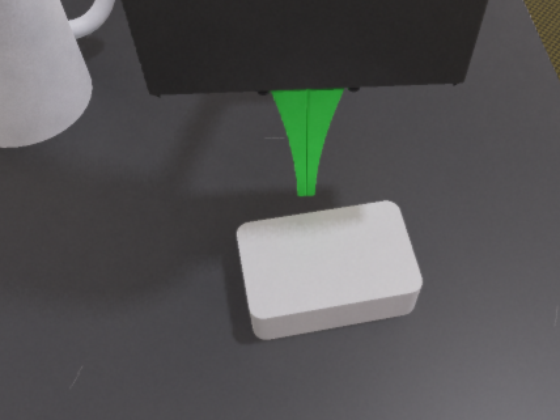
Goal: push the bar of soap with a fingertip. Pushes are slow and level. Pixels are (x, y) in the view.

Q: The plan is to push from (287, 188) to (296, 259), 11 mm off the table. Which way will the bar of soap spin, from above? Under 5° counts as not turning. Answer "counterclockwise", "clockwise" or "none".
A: counterclockwise
